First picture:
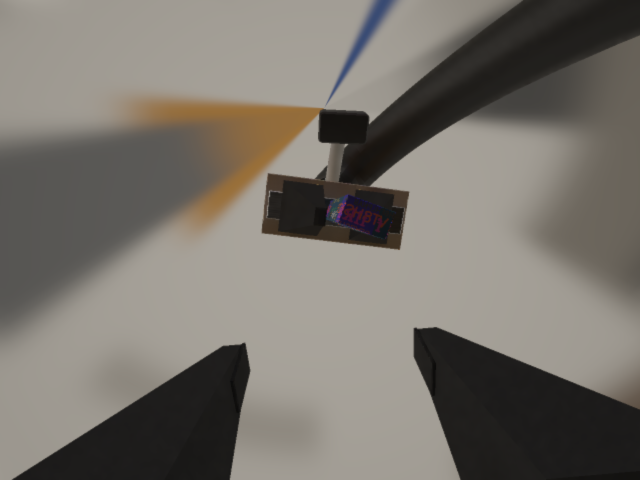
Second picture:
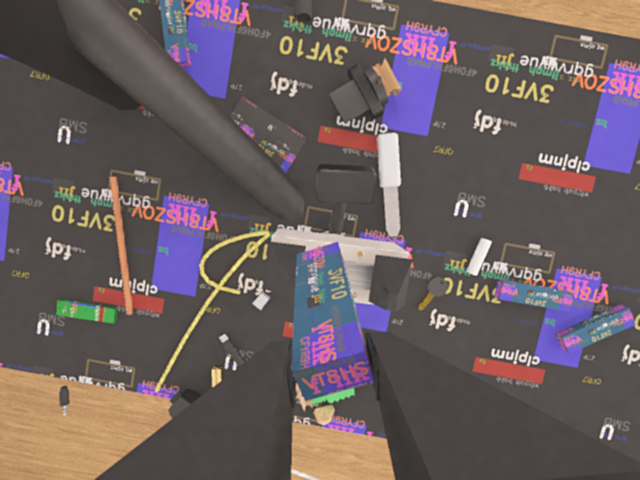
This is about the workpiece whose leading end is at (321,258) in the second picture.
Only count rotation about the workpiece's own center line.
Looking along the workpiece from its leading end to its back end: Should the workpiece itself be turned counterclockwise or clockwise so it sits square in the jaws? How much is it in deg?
13.1° counterclockwise

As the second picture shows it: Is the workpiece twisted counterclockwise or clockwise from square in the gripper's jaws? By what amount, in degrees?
13.1° counterclockwise

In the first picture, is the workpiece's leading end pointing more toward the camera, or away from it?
toward
